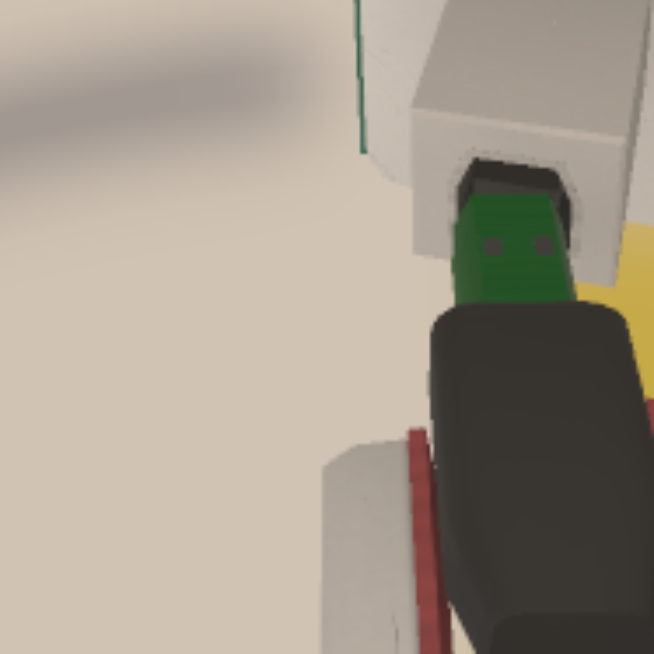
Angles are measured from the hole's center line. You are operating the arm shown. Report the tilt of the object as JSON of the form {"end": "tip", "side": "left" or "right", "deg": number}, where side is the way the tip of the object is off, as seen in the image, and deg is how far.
{"end": "tip", "side": "left", "deg": 14.8}
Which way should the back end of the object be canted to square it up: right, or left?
It should be canted left.
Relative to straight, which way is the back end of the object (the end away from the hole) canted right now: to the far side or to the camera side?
Camera side
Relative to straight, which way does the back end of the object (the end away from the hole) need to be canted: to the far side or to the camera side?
Far side
